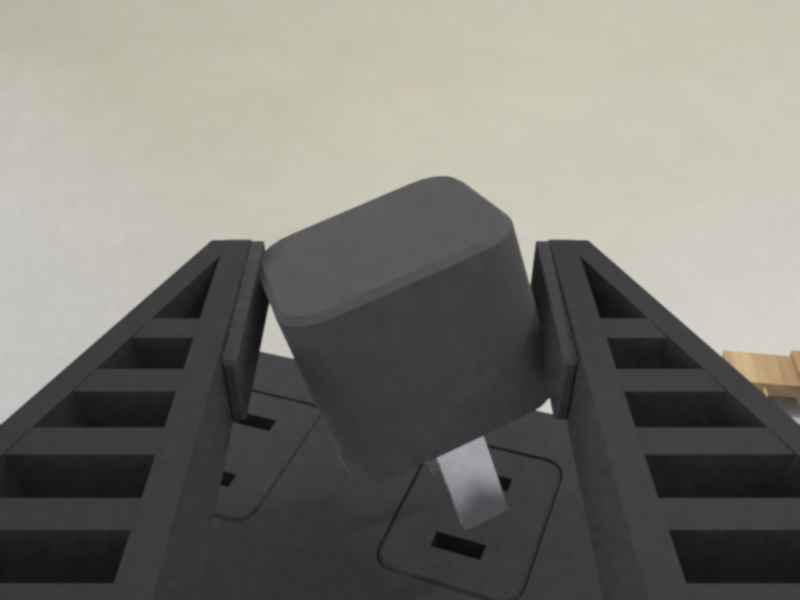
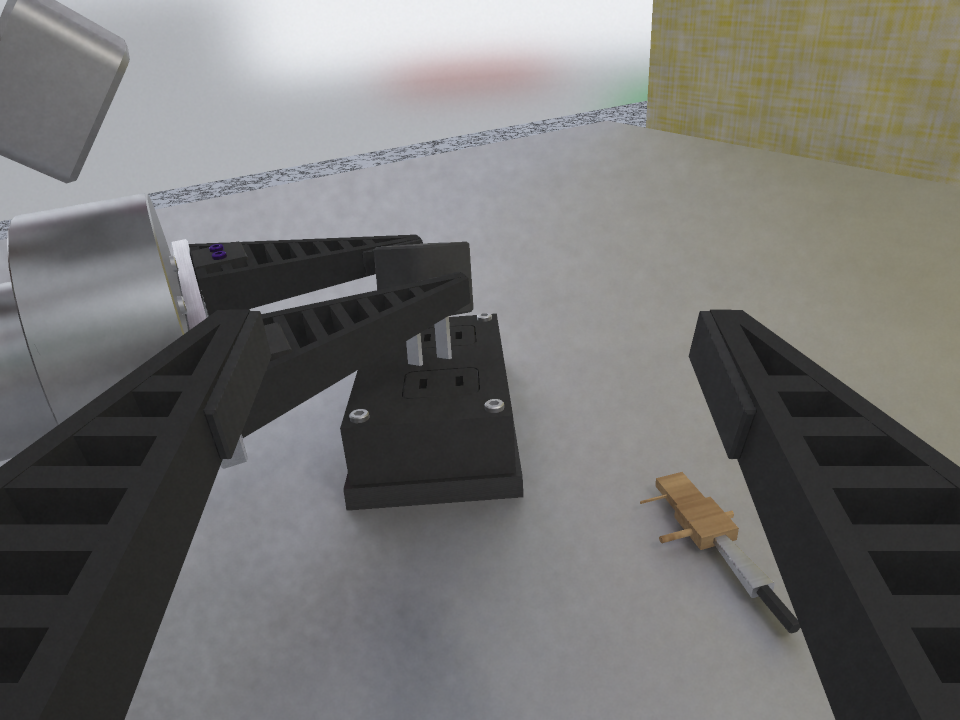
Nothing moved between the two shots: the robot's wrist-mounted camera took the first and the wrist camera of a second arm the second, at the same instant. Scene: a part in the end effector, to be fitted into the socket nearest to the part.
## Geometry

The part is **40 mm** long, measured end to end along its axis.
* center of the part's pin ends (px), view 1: (467, 489)
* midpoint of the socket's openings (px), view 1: (472, 511)
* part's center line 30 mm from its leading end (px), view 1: (401, 309)
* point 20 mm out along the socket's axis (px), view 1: (466, 412)
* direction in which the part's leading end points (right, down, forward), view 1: [0.30, 0.83, 0.47]
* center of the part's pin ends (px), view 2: (430, 362)
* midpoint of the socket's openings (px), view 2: (441, 382)
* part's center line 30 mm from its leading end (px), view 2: (423, 274)
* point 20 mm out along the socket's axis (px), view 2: (435, 329)
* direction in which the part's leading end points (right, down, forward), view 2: [0.06, 0.98, 0.19]
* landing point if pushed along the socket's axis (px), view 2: (432, 383)
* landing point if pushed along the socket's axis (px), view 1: (470, 528)
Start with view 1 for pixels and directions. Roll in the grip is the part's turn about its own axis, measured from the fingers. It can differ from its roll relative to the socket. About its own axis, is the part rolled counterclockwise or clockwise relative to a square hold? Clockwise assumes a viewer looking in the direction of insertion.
counterclockwise
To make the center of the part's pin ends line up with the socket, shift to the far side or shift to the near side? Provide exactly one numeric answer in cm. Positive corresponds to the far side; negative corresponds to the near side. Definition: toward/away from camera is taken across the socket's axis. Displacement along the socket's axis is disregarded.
0.31
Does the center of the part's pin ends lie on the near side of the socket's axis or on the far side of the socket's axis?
near side
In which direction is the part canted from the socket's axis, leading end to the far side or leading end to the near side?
near side
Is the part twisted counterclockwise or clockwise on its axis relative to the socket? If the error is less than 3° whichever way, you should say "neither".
counterclockwise
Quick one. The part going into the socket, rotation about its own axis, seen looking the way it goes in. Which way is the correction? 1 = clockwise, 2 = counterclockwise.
1
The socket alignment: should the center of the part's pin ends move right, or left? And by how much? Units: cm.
right, 0.05 cm
